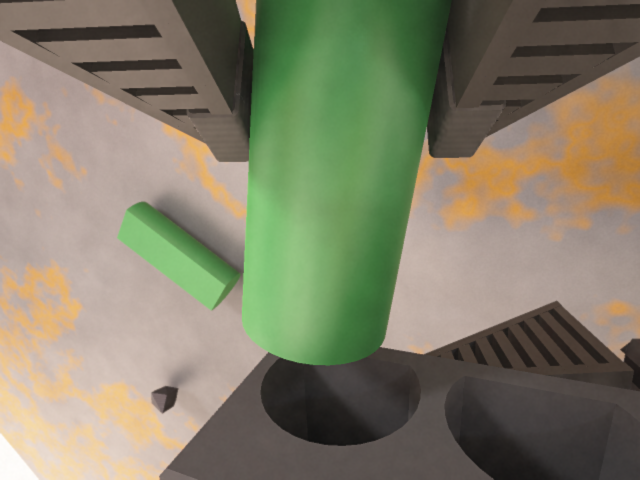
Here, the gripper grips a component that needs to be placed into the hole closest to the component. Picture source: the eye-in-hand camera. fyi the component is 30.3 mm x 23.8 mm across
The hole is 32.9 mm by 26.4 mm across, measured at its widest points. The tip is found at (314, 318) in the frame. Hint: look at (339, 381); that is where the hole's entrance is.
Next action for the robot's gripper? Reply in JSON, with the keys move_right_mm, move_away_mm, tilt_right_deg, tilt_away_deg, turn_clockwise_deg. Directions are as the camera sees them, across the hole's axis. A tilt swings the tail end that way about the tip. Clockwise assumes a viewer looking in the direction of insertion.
{"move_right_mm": 4.7, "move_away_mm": -4.7, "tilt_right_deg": -9, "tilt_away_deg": 3, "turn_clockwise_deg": 1}

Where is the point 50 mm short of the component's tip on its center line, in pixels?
(345, 58)

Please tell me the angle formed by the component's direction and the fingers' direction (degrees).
54°

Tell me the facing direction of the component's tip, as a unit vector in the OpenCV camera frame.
[-0.11, 0.94, 0.34]

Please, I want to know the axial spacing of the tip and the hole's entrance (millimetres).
12.5 mm

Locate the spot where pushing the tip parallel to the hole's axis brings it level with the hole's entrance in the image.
(317, 368)

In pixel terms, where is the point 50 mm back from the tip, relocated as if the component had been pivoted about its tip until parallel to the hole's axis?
(301, 59)

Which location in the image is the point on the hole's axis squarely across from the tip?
(338, 328)
